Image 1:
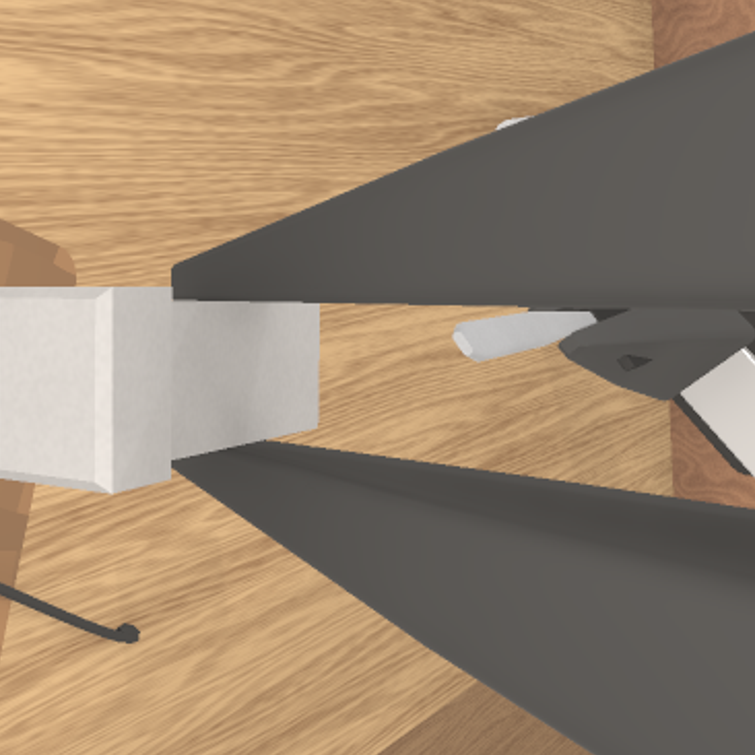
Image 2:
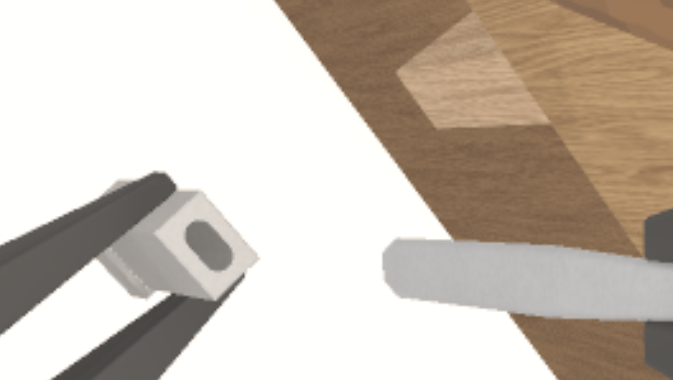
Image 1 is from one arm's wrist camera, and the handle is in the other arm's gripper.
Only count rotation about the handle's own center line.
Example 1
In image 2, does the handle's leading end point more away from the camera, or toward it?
away
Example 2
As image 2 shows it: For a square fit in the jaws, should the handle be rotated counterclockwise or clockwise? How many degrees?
4.4 degrees clockwise
